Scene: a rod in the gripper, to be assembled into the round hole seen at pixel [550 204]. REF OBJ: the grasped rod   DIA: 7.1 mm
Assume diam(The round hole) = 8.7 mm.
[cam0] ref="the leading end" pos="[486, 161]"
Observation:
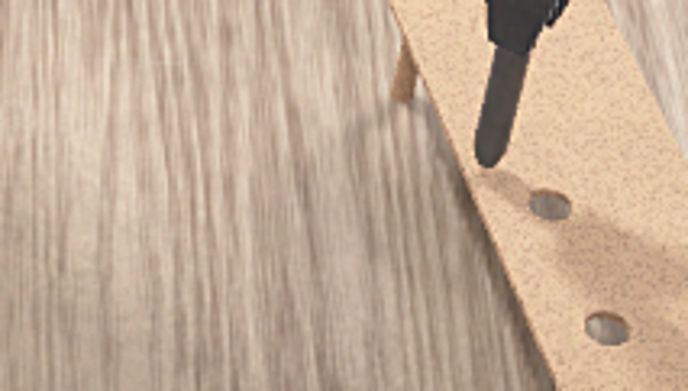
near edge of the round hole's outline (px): [546, 219]
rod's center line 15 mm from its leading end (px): [499, 106]
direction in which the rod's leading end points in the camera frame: [-0.06, 0.75, 0.66]
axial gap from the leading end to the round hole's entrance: 2 mm
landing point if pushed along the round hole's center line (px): [484, 169]
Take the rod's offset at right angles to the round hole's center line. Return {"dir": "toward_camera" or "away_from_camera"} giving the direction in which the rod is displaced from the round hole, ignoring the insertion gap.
{"dir": "away_from_camera"}
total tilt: 1°
